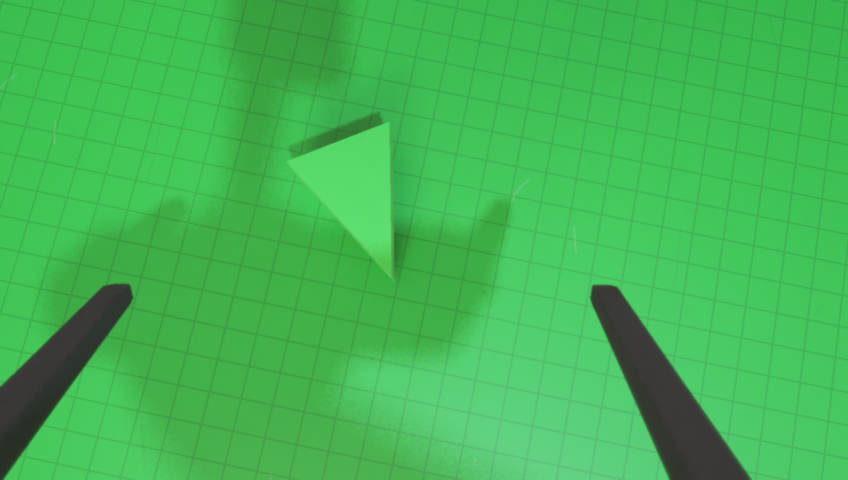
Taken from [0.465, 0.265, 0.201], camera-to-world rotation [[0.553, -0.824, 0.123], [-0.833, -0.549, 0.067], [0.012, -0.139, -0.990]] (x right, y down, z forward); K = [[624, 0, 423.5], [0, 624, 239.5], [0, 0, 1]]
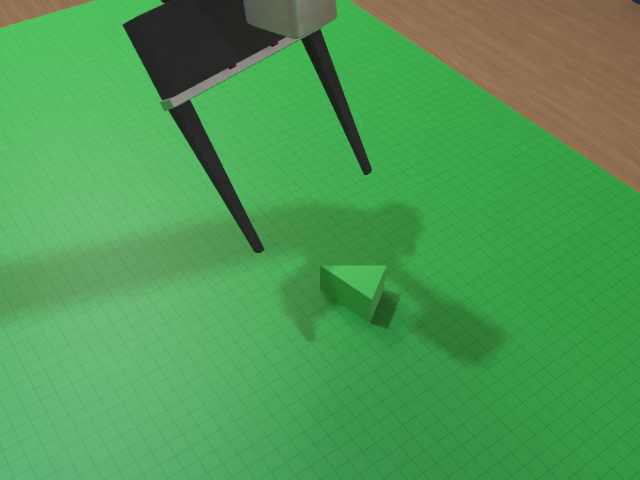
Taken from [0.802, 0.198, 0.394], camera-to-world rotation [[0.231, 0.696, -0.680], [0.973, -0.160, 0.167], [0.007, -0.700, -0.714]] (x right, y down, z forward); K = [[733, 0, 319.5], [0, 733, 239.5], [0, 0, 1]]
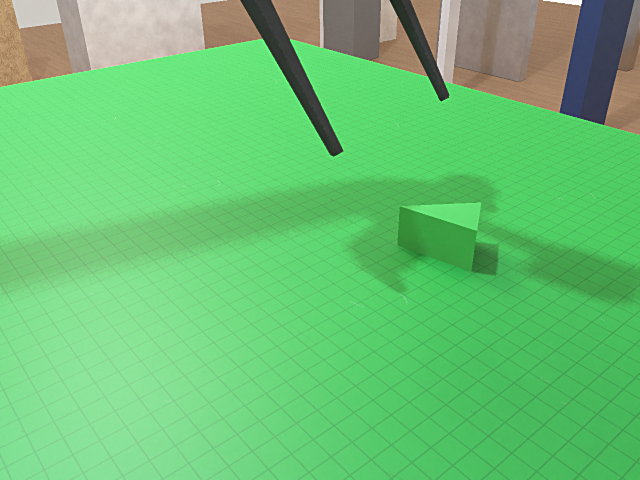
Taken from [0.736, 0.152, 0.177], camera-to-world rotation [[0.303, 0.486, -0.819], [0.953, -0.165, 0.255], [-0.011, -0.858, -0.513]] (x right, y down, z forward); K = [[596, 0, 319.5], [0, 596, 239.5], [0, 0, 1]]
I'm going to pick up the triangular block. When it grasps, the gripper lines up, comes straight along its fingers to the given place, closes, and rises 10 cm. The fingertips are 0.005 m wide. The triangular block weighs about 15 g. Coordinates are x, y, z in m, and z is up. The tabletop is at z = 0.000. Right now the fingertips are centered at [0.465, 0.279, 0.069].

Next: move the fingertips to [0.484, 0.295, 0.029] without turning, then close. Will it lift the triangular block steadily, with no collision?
No

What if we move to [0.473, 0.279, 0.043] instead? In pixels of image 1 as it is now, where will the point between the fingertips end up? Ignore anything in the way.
[387, 269]

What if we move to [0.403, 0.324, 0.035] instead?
[93, 403]
